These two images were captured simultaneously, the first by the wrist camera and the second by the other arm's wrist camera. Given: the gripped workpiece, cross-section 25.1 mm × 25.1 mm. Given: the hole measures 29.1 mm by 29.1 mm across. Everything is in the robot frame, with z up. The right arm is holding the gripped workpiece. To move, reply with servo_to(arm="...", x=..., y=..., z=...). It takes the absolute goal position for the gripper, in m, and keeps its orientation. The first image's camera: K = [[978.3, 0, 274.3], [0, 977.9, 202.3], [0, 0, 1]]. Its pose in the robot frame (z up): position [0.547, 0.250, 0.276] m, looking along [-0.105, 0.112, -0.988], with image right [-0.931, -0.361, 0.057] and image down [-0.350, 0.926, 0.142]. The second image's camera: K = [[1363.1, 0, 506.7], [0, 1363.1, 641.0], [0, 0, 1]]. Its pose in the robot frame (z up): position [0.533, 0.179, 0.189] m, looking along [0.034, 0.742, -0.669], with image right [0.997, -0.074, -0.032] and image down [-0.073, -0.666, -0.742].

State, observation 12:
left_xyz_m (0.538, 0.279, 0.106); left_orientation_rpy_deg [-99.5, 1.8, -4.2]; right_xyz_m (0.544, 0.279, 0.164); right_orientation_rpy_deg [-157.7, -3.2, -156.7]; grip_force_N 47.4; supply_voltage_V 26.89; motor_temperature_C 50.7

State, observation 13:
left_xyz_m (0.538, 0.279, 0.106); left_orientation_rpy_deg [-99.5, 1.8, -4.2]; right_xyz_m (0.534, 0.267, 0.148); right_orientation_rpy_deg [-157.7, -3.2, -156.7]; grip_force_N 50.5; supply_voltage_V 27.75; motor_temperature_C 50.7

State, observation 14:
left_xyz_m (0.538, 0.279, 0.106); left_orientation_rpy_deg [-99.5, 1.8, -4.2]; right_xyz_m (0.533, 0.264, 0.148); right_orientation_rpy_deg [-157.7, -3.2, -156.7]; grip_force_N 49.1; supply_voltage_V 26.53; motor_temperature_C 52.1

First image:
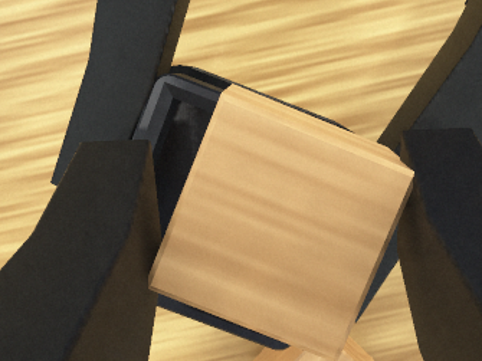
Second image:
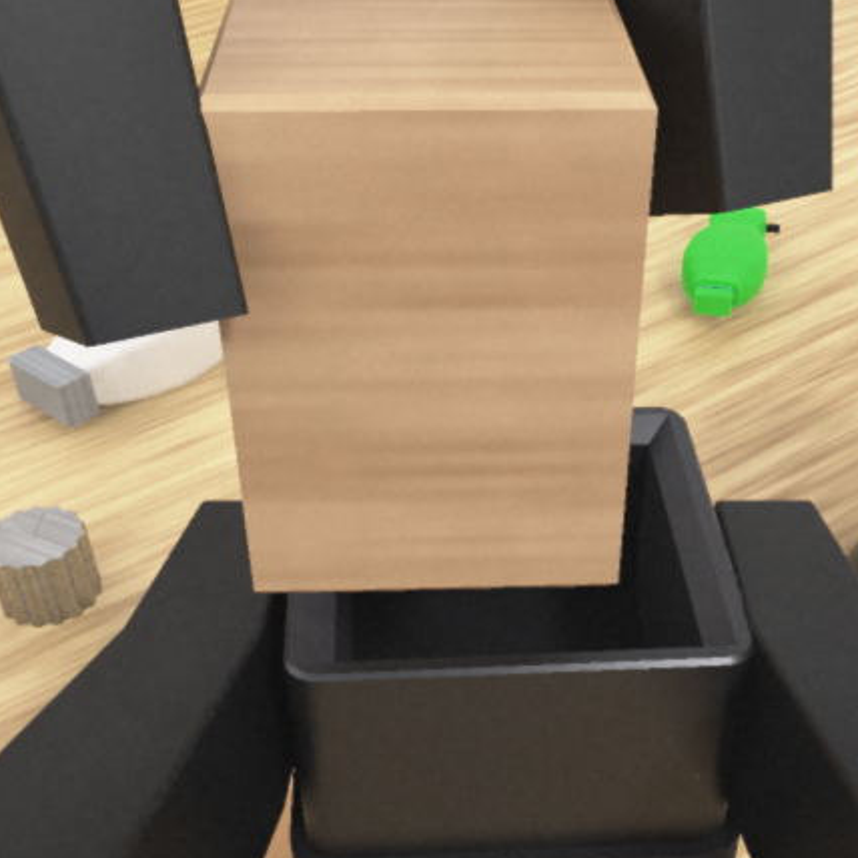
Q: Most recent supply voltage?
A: 26.53 V
